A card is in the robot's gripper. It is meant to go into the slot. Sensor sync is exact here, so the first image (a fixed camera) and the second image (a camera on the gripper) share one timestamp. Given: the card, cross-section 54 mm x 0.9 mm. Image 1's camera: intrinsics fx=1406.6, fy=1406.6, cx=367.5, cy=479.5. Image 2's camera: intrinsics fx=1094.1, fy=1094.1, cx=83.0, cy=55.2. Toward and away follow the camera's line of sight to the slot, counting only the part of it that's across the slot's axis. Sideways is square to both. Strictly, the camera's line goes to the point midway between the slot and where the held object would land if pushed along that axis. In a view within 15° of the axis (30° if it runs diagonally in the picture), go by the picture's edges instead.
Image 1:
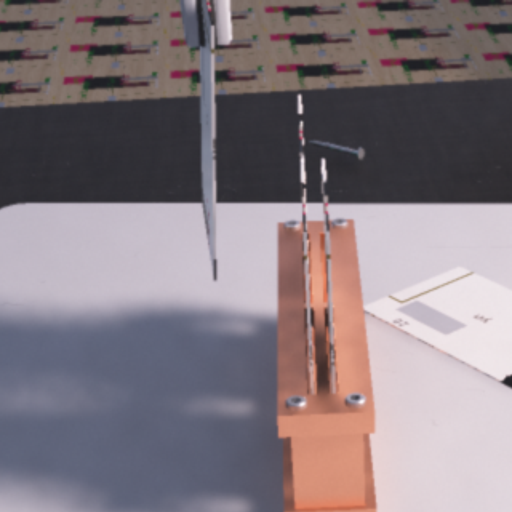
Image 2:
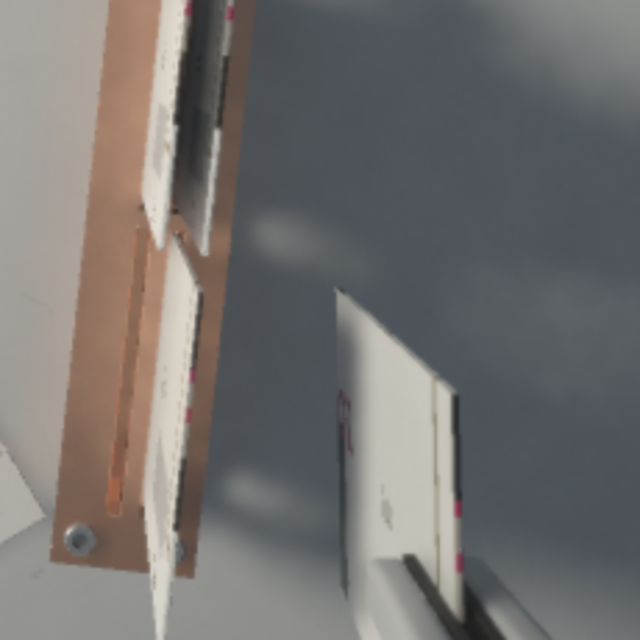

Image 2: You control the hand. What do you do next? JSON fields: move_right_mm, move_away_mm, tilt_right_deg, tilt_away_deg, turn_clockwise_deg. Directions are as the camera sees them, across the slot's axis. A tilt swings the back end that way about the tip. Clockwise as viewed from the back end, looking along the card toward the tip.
{"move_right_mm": -33.3, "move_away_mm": -22.8, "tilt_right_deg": 2, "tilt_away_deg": 5, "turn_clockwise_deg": 6}
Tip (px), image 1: (209, 242)
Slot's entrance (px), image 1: (325, 265)
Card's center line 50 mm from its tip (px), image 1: (207, 104)
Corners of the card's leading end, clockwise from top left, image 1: (202, 209), (205, 208), (216, 279), (213, 279)
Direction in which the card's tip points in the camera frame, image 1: [-0.06, 0.79, 0.61]
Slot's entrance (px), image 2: (128, 371)
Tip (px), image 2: (340, 434)
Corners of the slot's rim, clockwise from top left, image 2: (137, 228), (150, 230), (120, 515), (107, 513)
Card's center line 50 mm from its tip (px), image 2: (394, 529)
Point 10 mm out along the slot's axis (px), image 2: (130, 387)
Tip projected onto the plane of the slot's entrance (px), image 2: (331, 420)
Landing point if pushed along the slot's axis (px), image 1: (211, 264)
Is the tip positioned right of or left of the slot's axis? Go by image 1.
Left
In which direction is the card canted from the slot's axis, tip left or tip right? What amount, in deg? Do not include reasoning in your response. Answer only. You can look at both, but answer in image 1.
Left, 4°
